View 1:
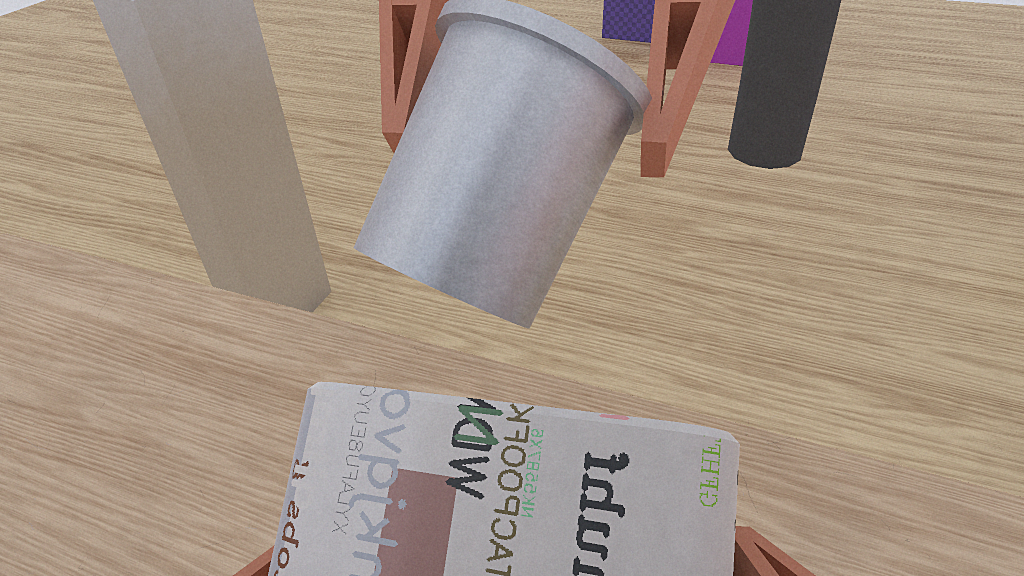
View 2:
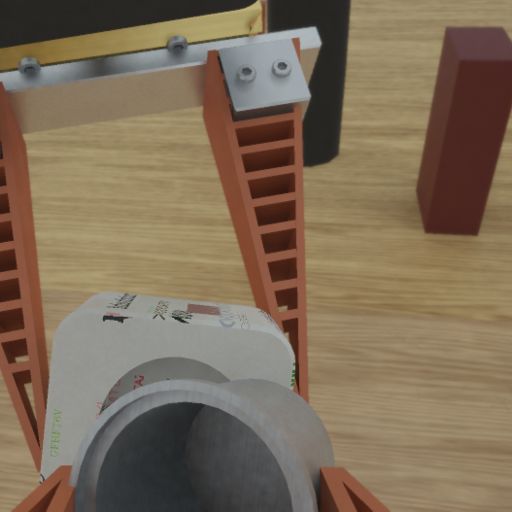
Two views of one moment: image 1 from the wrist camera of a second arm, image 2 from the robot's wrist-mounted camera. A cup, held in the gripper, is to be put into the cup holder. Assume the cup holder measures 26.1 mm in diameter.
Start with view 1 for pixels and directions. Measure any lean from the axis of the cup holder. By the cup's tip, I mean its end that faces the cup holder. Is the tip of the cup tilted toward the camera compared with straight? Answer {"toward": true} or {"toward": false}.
{"toward": false}

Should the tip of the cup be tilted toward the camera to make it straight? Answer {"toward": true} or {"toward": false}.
{"toward": true}

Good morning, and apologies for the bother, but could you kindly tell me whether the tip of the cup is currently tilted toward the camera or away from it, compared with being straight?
Away

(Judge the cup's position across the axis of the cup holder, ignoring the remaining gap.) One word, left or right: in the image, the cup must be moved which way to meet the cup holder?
right

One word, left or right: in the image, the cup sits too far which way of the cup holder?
left

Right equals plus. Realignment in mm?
12.2 mm

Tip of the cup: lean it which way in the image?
Right

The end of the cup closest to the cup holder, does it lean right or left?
It leans left.

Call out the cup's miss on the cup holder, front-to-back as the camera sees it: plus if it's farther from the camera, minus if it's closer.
+1.8 mm
